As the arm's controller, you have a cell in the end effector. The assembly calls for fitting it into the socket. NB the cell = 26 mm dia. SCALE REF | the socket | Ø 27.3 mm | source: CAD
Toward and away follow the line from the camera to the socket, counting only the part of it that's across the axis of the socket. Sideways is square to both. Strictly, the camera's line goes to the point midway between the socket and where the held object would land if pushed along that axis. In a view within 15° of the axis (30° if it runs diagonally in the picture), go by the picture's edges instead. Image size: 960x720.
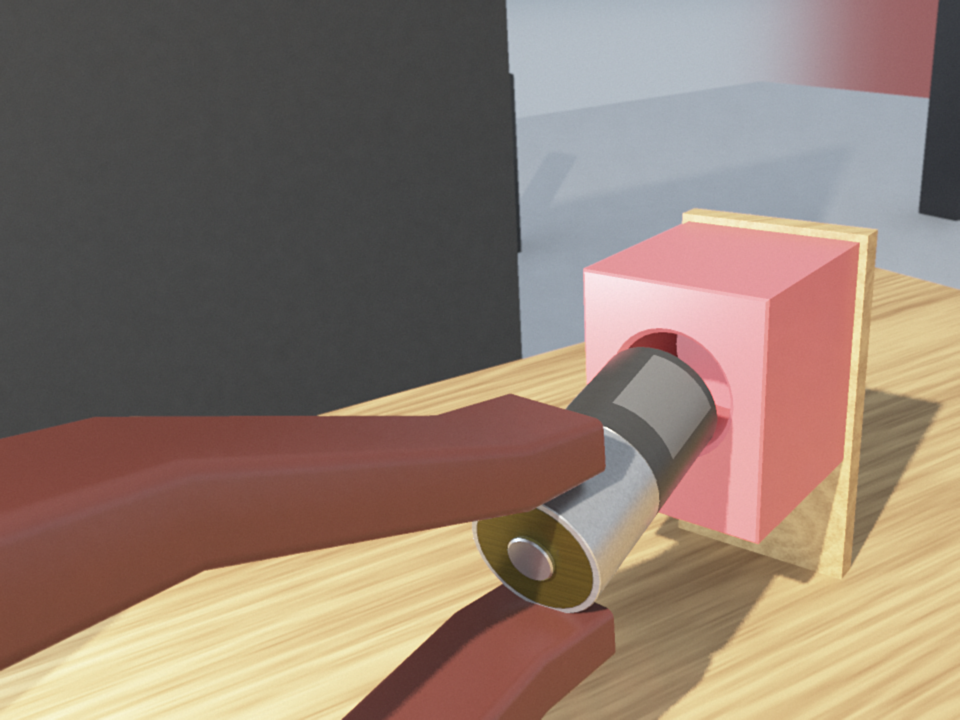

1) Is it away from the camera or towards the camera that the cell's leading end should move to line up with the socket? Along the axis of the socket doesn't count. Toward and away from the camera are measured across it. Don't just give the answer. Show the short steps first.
Tip at (658, 401), socket at (669, 394)
Gap along the axis ≈ 10.2 mm
Pushed straight in, it lands at (682, 384)
Its miss has a component of 16.5 px towards the camera
Scale that way ≈ 3.82 px/mm
Offset = 16.5 / 3.82 = 4.3 mm
So: away
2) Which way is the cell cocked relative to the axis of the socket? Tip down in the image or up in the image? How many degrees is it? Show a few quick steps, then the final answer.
Tip at (658, 401)
50 mm back along its center line: (533, 556)
If it were straight, that would be at (508, 501)
The difference has a component of 59.4 px down in the image
At about 5.88 px/mm, that's 59.4 / 5.88 = 10.1 mm
Its back end leans asin(10.1 / 50) = 12° that way, so its tip points up in the image
So: 12° up
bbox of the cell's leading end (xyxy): [601, 346, 718, 453]
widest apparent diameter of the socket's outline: 128 px
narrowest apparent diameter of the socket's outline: 102 px
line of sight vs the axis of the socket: 37°
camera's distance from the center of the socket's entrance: 23.2 cm
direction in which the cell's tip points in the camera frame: [0.54, -0.51, 0.67]
